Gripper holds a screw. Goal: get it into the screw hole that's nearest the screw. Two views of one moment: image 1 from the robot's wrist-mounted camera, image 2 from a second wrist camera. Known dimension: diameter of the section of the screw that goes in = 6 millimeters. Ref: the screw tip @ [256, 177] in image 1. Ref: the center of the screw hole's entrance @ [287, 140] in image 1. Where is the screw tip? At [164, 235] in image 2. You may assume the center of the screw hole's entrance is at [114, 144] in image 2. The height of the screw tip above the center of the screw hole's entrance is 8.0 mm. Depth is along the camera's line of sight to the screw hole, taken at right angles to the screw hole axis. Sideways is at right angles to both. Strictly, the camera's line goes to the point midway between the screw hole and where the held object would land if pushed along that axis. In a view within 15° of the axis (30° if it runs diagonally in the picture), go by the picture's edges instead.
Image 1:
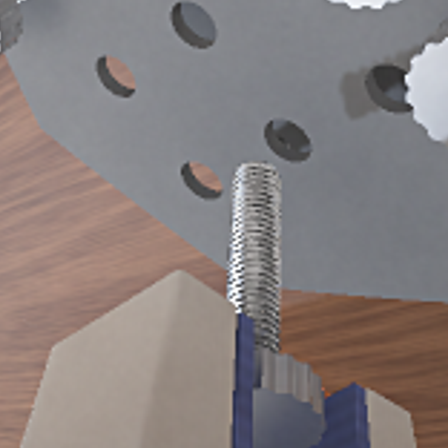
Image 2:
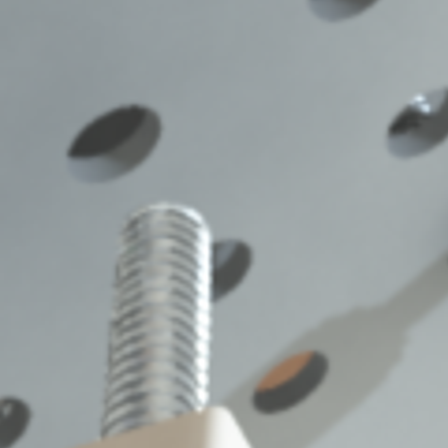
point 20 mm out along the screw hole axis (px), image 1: [206, 237]
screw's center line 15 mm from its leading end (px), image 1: [254, 264]
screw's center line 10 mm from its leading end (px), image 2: [156, 357]
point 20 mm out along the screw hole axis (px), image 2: [247, 388]
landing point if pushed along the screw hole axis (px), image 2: [115, 145]
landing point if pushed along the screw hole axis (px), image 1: [286, 140]
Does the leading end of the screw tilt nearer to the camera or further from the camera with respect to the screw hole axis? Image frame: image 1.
further
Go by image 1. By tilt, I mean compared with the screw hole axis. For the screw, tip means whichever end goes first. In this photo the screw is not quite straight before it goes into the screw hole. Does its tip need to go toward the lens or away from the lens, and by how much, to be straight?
Toward the lens, 15.4°
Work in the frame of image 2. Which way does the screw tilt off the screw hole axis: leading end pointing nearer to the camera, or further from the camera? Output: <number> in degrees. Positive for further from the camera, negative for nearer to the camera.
+18.4
